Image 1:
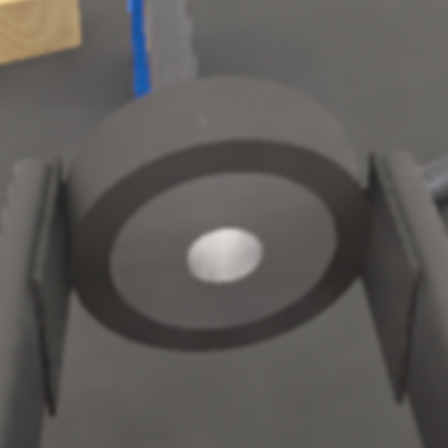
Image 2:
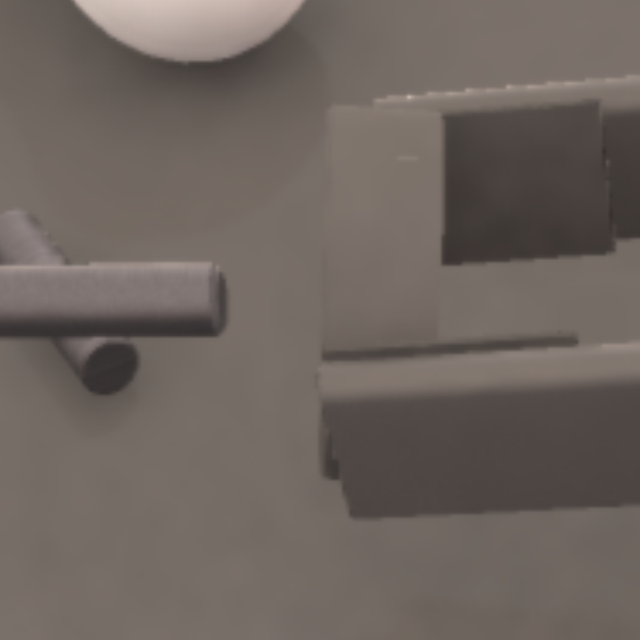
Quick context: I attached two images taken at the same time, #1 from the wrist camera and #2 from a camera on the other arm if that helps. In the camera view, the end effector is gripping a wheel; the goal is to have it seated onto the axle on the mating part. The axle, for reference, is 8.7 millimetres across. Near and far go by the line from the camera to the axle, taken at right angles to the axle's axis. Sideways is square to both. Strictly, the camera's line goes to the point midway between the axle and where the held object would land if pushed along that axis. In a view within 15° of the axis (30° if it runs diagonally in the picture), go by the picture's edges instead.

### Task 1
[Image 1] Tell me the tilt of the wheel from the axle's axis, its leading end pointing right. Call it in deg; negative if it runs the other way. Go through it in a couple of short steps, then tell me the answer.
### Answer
Leading end at (210, 189)
10 mm back along its center line: (220, 236)
If it were straight, that would be at (216, 230)
The difference has a component of 3.2 px right
At about 6.83 px/mm, that's 3.2 / 6.83 = 0.5 mm
Its tail end leans asin(0.5 / 10) = 3° that way, so its leading end points left
Final answer: -3
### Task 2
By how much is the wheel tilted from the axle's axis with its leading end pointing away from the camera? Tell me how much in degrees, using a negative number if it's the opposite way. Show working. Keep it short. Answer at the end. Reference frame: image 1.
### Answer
If it were straight, the wheel would be seen about 37° from end-on
It's seen about 45° from end-on
Its tail end leans 45 - 37 = 8° away from the camera, so its leading end points towards the camera
Final answer: -8
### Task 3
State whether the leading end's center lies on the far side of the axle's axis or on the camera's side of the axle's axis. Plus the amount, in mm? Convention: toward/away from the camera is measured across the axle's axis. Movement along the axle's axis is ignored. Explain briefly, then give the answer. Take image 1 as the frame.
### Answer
Image 1: leading end at (210, 189), axle at (181, 134)
Image 2: leading end at (322, 297), axle at (223, 300)
Let g be the gap along the axis, d the offset away from image 1's camera, and s the offset to the right in image 1
s ≈ 3.2 mm
In image 1 it looks 8.9 mm out along the axis: 0.55 g + 0.83 d - 0.01 s = 8.9
In image 2 it looks 12.7 mm out along the axis: 0.98 g + 0.12 d + 0.13 s = 12.7
Solving: g = 12.2 mm, d = 2.7 mm
Final answer: far side, 2.7 mm
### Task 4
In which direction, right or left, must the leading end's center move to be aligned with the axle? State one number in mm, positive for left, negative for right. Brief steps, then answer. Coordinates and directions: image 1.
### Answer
Leading end at (210, 189), axle at (181, 134)
Gap along the axis ≈ 12.2 mm
Pushed straight on, it lands at (203, 145)
Its miss has a component of 20.1 px right
Scale that way ≈ 6.19 px/mm
Offset = 20.1 / 6.19 = 3.2 mm
Final answer: +3.2
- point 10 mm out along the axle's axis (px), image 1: (186, 170)
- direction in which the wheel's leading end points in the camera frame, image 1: [-0.17, -0.70, 0.69]
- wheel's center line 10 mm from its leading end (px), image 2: (400, 302)
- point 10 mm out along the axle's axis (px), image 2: (301, 299)
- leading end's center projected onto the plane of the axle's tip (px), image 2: (228, 298)
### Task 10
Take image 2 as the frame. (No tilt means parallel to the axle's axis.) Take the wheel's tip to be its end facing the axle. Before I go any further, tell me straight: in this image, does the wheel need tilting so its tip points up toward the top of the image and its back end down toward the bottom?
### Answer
No
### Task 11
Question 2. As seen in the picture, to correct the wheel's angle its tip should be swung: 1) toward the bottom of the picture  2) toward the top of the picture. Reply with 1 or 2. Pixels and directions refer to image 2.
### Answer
1
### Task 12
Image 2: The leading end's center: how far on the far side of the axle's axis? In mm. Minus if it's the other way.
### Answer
+4.2
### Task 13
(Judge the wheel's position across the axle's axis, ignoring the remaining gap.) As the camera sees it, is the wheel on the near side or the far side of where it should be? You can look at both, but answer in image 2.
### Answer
the far side
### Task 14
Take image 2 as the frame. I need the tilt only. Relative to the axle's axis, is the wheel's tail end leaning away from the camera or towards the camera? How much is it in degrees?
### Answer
away, 7°
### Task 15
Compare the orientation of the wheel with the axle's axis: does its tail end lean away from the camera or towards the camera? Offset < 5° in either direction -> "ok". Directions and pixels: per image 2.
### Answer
away
